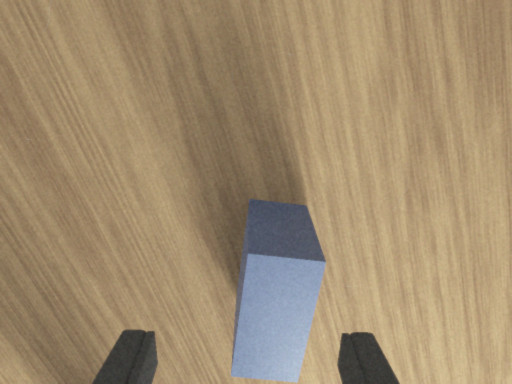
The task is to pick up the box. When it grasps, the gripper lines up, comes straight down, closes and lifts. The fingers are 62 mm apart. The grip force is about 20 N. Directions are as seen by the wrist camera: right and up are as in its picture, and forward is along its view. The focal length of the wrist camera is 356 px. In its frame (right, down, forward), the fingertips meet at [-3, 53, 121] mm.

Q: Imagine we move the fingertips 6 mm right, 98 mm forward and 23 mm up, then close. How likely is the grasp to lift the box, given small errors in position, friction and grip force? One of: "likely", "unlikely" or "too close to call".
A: likely

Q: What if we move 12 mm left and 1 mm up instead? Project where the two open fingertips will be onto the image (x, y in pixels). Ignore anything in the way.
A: [120, 345] and [303, 347]

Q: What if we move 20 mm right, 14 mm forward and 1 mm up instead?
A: [219, 327] and [382, 329]
